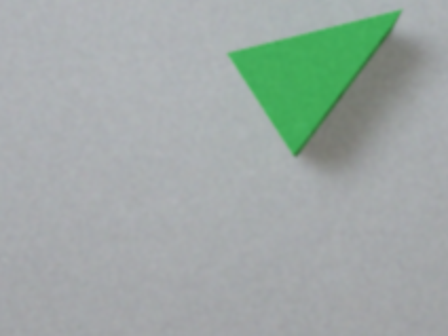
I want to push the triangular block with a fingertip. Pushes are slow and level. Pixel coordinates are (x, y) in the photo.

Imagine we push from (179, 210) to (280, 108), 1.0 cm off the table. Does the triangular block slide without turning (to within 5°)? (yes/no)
yes
